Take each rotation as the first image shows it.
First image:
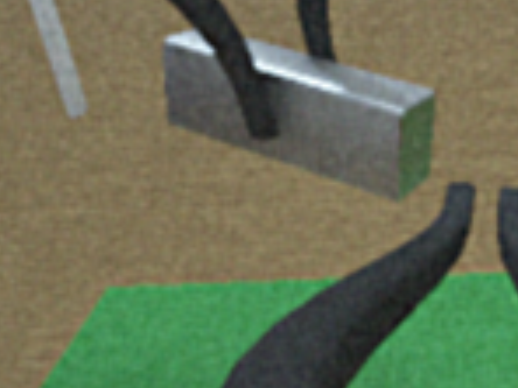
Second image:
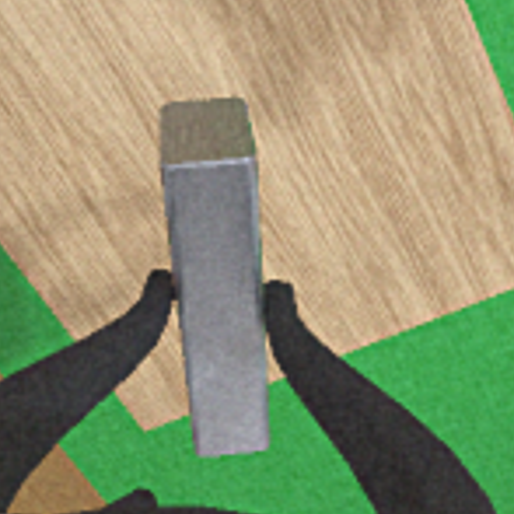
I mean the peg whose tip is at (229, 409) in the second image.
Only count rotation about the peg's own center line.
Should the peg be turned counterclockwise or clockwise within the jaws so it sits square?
counterclockwise
